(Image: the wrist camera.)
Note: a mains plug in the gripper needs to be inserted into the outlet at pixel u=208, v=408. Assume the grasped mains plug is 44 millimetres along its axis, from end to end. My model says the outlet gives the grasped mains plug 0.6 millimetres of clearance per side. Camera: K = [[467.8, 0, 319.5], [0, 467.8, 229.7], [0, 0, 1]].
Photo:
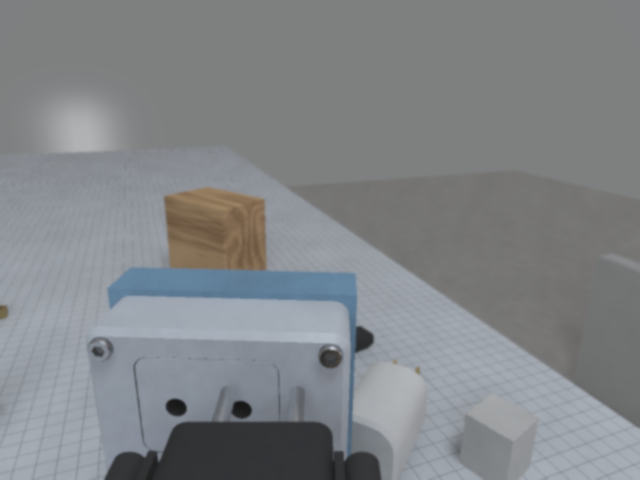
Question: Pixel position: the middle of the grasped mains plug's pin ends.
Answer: (262, 391)
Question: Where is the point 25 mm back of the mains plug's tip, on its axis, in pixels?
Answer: (250, 465)
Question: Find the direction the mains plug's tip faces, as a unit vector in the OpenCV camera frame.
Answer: [0.00, -0.35, 0.94]
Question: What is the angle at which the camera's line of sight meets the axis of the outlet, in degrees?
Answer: 41 degrees
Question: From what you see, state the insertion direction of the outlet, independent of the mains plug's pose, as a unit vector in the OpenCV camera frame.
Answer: [0.04, -0.30, 0.95]
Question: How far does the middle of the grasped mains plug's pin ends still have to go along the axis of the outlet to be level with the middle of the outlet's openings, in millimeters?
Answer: 3.4 mm
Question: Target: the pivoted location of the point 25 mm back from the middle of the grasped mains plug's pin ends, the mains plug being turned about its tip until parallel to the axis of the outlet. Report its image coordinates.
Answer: (245, 461)
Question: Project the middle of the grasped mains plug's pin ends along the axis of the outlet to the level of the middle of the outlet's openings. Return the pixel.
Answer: (264, 383)
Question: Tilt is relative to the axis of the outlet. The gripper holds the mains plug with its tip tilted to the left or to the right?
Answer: The tip is tilted to the left.
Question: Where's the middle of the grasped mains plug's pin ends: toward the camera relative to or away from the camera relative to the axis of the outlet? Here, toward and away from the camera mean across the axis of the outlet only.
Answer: Toward
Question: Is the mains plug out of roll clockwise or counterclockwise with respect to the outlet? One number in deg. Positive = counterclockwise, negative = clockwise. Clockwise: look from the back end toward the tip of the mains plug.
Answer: +1
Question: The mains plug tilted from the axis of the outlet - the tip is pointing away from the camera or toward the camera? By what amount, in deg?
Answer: Toward, 2 degrees
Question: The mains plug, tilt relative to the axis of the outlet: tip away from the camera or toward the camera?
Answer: Toward
